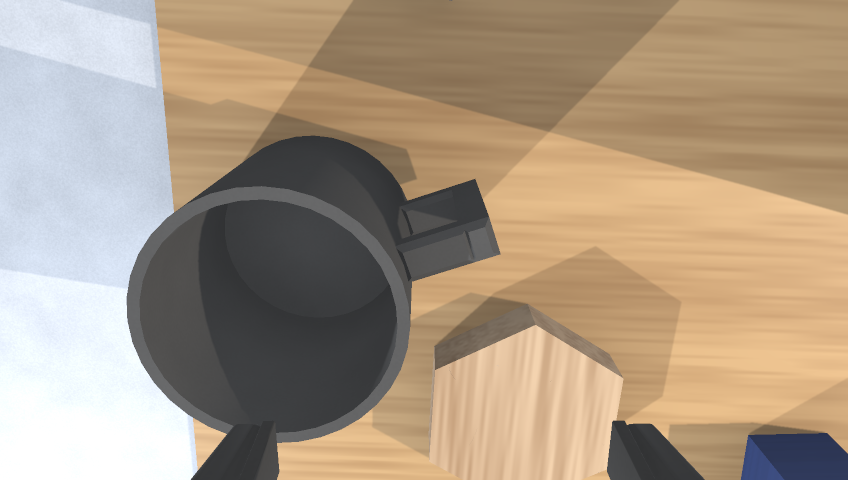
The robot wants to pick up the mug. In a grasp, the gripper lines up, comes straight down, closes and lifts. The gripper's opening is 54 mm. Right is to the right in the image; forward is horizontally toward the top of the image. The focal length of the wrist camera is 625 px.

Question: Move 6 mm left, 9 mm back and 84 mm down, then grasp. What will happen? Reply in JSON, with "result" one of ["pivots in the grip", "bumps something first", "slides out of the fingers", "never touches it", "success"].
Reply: {"result": "success"}
